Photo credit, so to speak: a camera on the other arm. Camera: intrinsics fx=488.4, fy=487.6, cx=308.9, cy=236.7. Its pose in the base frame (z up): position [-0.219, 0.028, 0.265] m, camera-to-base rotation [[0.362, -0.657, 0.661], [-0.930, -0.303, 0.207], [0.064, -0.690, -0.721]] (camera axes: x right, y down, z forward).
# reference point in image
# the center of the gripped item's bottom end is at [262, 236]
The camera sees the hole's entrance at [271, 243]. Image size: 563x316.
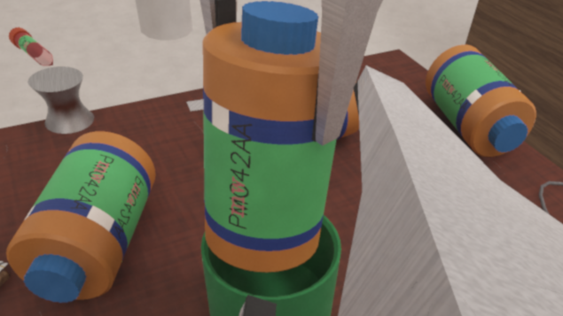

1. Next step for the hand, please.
Swing the gripped item's tail end 4° left and 8° closer to the camera, pivoting on its leading end. Shift the gripped item 5 mm right. Then push it straight in.

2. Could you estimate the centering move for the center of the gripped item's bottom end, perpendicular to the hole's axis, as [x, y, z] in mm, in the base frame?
[1.1, -5.1, 0.0]

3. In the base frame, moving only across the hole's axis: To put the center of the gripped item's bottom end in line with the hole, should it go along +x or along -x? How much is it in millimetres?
1 mm +x

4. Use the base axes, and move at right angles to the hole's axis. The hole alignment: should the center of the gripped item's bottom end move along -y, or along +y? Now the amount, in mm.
5 mm -y

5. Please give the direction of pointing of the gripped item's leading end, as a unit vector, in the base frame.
[-0.15, 0.00, -0.99]

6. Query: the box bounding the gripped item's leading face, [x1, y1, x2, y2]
[209, 206, 314, 272]

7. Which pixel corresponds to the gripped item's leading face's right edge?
[314, 239]

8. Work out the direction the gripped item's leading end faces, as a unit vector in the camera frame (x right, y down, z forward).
[-0.12, 0.78, 0.62]

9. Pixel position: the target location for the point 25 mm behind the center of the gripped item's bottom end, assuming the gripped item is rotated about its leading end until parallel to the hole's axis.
[262, 202]

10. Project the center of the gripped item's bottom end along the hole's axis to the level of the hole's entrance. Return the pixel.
[262, 241]

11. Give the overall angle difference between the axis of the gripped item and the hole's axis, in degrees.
9

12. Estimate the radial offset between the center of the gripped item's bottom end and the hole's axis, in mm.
5
